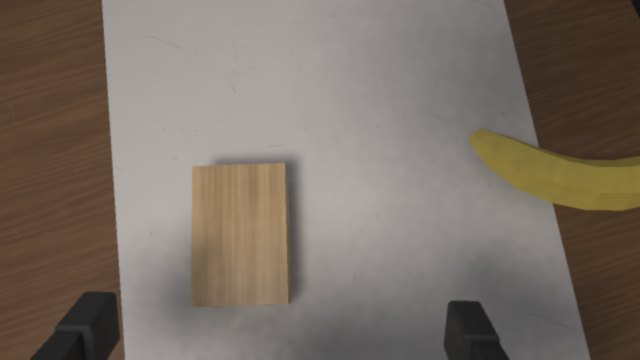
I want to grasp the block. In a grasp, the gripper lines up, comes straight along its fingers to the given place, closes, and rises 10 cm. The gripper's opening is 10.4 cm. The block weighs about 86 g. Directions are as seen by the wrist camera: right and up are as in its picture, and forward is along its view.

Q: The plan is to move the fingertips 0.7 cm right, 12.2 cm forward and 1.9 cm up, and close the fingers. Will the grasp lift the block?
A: No

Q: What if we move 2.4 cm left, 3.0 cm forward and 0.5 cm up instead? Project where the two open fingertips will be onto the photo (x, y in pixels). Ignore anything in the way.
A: [84, 282] and [363, 288]

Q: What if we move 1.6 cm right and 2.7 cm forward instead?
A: [189, 298] and [472, 305]
